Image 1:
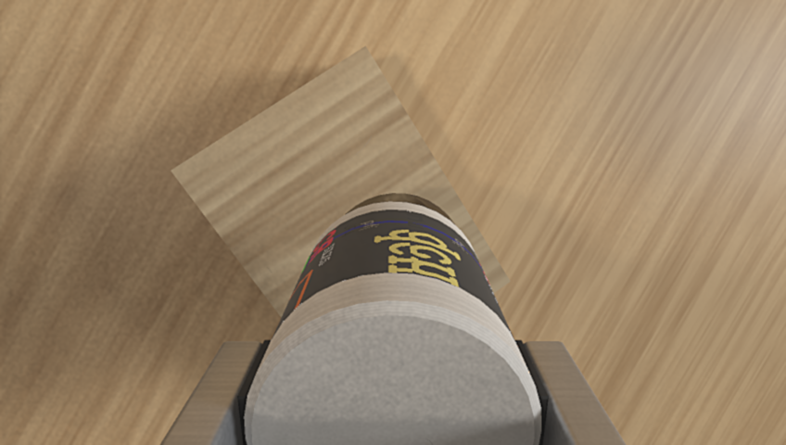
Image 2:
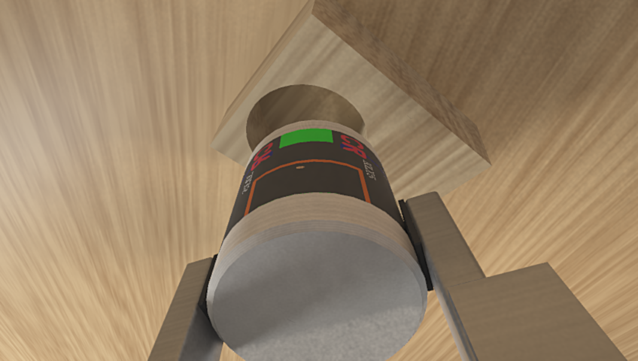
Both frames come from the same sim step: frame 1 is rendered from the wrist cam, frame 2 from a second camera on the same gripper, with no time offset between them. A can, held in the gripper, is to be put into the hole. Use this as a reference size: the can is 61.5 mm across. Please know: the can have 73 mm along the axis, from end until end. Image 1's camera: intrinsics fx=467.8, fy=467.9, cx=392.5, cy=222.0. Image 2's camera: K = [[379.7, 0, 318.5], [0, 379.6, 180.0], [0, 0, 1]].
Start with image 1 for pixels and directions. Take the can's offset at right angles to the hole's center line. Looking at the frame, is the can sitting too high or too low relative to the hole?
Too high
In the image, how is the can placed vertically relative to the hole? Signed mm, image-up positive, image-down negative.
+1 mm
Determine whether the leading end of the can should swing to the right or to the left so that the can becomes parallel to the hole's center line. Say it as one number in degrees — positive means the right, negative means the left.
-10
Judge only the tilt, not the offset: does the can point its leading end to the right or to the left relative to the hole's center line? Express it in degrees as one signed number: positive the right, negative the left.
10
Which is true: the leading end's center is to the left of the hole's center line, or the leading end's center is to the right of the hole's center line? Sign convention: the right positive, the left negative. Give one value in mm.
-8
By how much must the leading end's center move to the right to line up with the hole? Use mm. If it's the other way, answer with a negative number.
8
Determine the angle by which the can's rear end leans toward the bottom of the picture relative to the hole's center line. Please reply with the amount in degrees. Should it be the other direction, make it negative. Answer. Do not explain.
11
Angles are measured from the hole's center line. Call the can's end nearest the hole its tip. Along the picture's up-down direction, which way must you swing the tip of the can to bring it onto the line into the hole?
Downward
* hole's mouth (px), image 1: (396, 266)
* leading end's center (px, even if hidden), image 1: (393, 284)
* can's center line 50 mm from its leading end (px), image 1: (393, 371)
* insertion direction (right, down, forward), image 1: [-0.18, -0.12, 0.98]
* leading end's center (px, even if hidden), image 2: (314, 184)
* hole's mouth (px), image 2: (306, 139)
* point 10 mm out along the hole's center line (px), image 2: (303, 151)
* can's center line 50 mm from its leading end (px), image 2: (316, 259)
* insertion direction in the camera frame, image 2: [0.09, -0.68, 0.73]
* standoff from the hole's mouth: 35 mm
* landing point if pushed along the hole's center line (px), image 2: (321, 137)
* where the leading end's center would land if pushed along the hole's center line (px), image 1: (378, 264)
